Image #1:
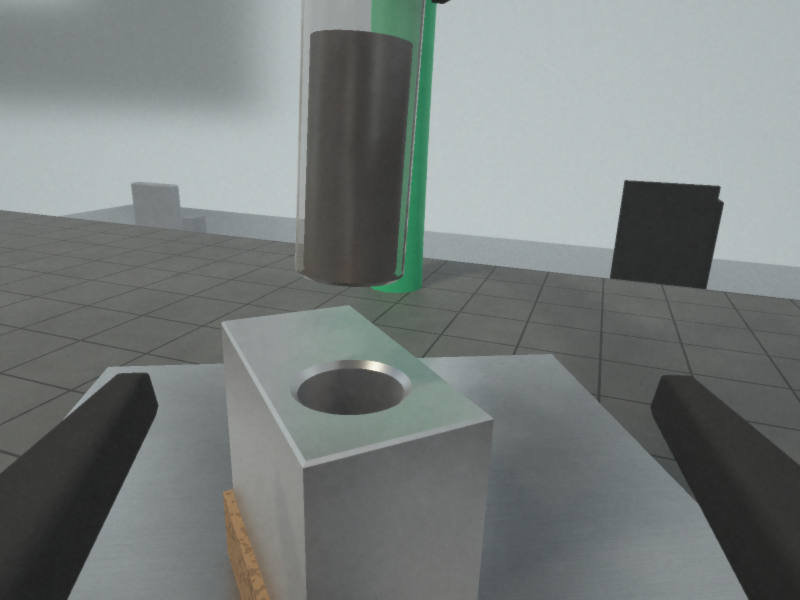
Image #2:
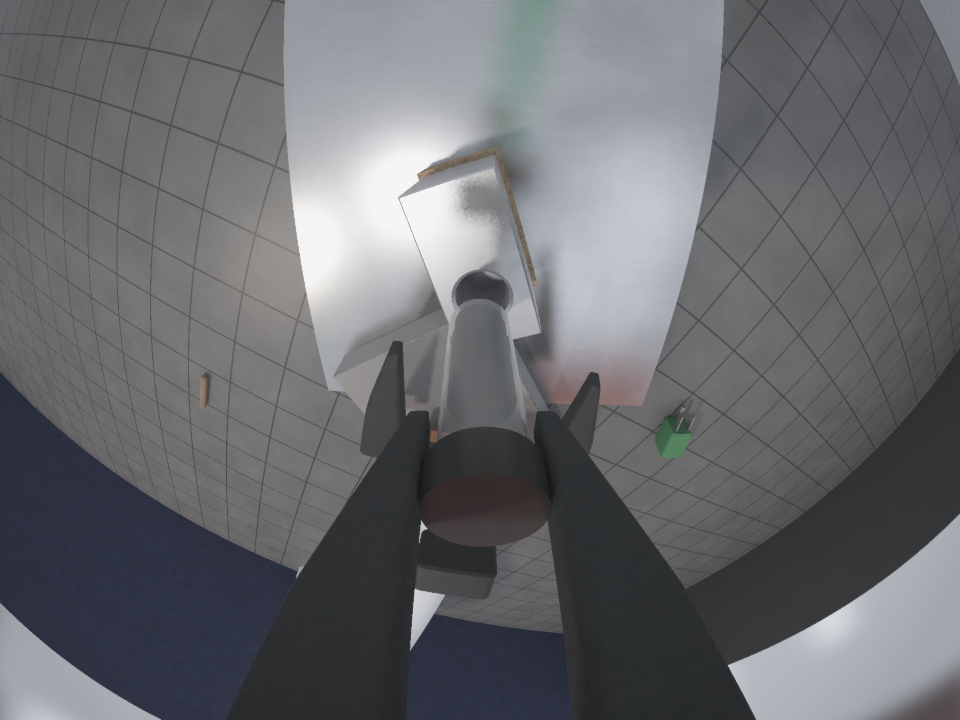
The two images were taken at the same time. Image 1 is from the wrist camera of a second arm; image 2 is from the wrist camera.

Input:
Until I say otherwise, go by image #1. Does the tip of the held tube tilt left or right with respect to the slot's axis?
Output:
left
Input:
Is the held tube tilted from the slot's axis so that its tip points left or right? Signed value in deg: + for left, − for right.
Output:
3
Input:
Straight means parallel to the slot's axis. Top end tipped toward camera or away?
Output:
away
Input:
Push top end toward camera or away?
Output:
toward
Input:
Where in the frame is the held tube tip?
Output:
(349, 274)
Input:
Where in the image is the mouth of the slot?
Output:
(351, 384)
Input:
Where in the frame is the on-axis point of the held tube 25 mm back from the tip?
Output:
(355, 157)
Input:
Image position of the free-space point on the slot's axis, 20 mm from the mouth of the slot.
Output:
(351, 303)
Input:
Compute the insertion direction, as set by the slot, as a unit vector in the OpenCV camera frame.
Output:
[-0.03, 0.95, 0.31]
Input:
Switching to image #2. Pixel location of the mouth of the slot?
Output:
(482, 298)
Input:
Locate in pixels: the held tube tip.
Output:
(479, 325)
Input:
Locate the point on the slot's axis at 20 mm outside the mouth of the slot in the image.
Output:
(480, 319)
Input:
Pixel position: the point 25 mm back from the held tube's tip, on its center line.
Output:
(480, 360)
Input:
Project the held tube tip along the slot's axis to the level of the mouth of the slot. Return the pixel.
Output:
(481, 296)
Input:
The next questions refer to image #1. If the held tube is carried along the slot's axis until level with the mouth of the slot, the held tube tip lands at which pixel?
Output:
(349, 383)
